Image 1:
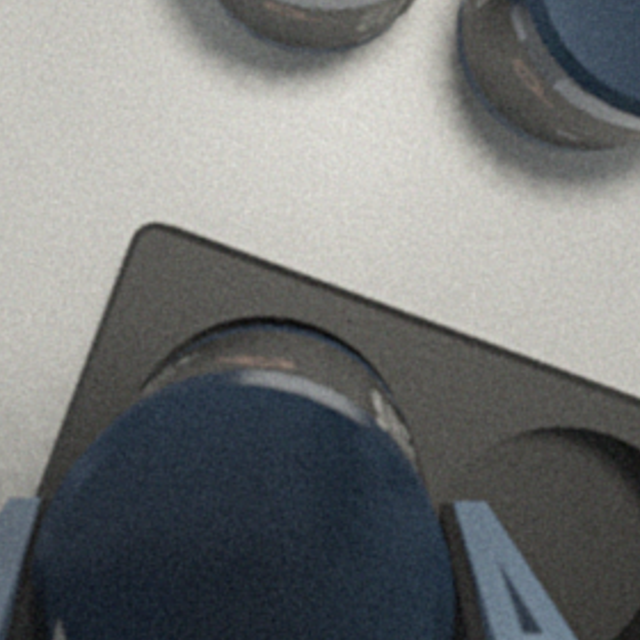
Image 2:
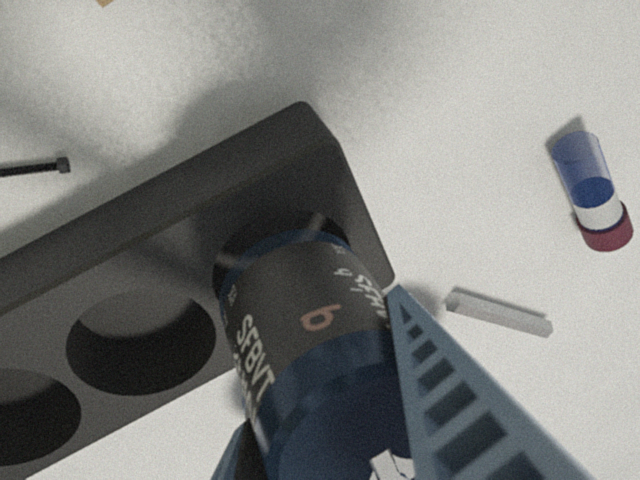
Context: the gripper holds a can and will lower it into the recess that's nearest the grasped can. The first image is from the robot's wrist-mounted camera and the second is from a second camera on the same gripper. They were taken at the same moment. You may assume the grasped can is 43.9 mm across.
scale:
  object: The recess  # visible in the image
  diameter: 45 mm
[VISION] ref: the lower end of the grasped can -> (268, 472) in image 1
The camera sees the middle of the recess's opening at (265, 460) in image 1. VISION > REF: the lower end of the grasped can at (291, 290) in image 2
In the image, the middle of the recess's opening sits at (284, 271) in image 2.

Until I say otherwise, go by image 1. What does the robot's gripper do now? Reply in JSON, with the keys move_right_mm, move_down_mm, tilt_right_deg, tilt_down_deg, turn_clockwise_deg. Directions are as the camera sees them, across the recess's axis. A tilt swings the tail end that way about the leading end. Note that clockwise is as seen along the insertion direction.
{"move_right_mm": -0.3, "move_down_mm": -0.2, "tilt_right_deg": 4, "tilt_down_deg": -2, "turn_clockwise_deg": 0}
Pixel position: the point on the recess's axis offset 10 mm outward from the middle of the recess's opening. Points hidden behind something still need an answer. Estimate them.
(266, 471)
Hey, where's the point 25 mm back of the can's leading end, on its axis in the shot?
(258, 515)
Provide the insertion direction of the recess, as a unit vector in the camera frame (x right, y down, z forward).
[0.01, 0.09, 1.00]
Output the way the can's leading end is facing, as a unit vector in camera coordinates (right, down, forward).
[0.08, 0.05, 1.00]
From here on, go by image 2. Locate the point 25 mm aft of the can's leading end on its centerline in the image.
(317, 343)
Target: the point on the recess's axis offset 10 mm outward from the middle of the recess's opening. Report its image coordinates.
(292, 291)
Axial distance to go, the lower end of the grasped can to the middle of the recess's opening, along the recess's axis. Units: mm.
9.6 mm
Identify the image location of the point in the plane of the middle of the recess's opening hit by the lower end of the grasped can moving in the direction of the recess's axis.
(283, 271)
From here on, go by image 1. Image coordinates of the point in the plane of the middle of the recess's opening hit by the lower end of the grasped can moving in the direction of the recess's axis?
(267, 461)
